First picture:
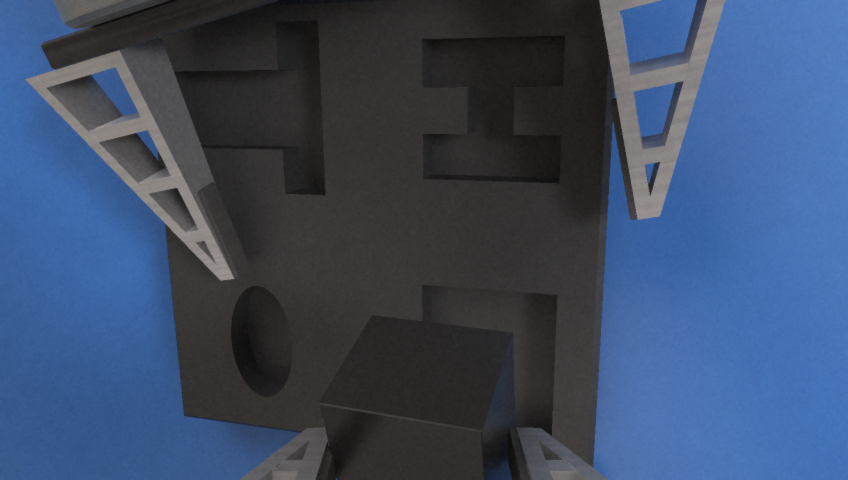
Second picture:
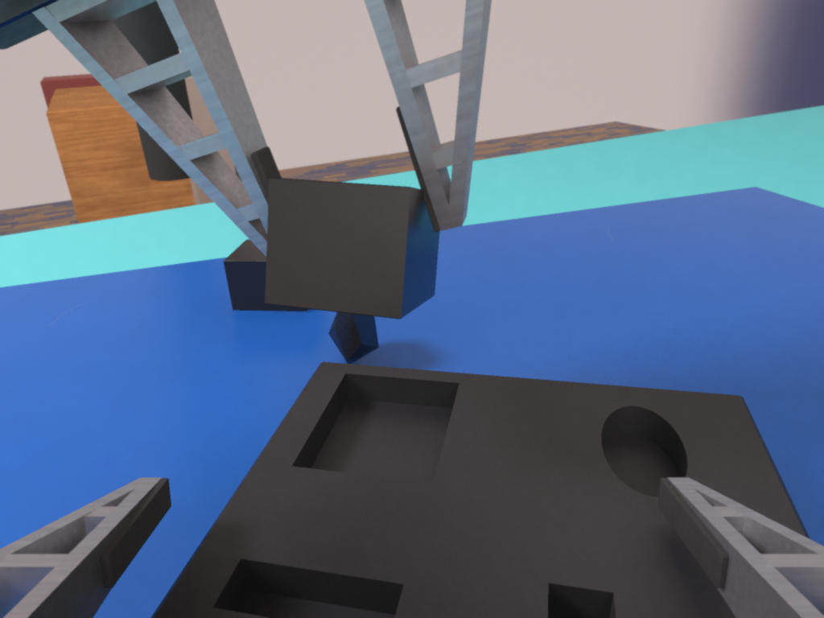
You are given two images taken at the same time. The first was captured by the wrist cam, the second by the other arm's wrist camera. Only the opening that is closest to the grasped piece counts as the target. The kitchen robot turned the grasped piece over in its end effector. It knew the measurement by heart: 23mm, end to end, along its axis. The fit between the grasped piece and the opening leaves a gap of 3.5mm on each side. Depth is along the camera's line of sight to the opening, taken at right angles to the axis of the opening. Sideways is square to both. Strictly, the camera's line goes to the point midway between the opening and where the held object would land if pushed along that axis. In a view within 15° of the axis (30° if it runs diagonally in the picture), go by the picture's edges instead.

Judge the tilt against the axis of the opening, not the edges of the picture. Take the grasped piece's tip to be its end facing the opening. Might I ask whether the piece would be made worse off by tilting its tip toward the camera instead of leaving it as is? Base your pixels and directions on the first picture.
Yes

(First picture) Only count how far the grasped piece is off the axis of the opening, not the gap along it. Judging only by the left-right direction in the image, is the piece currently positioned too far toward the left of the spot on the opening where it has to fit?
Yes

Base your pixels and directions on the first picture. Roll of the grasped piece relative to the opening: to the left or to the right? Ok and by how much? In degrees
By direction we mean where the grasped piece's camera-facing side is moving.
0°

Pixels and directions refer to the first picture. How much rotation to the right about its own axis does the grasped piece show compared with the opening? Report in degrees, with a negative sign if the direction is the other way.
0

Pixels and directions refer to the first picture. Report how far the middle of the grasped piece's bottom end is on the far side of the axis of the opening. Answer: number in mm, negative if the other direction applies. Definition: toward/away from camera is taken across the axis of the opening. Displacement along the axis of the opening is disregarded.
-10.6
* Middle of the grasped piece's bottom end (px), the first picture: (447, 391)
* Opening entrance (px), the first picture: (486, 366)
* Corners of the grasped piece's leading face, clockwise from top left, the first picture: (372, 314), (513, 331), (516, 464), (392, 441)
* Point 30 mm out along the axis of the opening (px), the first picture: (459, 426)
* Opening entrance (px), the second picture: (383, 420)
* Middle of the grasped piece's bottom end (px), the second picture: (358, 299)
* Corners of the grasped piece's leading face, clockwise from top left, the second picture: (264, 304), (327, 285), (434, 296), (401, 319)
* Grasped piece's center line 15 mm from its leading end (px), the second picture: (363, 225)
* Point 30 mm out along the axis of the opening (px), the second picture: (375, 313)
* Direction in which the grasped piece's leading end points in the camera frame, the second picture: [-0.07, 0.98, 0.16]
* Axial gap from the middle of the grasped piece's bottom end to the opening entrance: 38.9 mm
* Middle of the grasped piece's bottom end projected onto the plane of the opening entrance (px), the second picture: (372, 451)
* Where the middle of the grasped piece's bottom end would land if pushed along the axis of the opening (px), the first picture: (485, 320)

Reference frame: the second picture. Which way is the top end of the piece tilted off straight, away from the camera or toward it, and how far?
Away from the camera, 16 degrees

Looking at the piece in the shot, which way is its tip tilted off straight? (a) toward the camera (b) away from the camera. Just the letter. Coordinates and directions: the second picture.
a

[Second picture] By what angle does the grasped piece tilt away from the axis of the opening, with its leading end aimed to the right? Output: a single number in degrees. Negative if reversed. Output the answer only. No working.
-8

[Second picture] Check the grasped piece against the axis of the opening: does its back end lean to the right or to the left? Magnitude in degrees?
8° right
